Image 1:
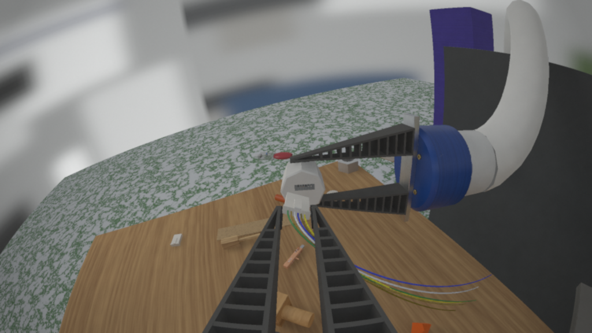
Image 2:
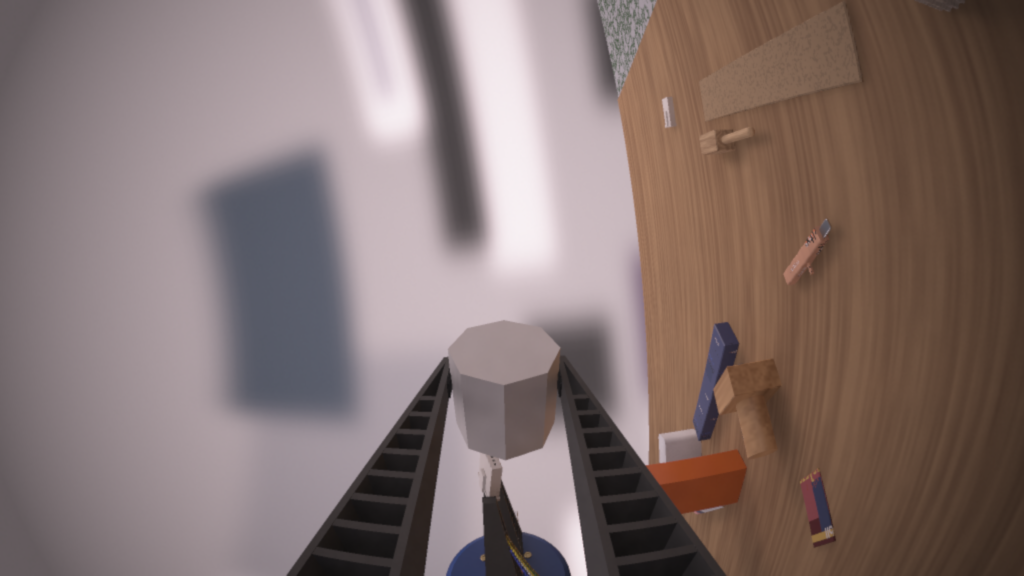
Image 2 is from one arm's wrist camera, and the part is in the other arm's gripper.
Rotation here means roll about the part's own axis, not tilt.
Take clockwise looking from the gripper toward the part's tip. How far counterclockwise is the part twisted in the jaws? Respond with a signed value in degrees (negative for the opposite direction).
-17
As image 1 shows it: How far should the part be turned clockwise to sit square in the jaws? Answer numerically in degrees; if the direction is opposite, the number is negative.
-17
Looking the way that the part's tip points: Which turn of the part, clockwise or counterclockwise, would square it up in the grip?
counterclockwise
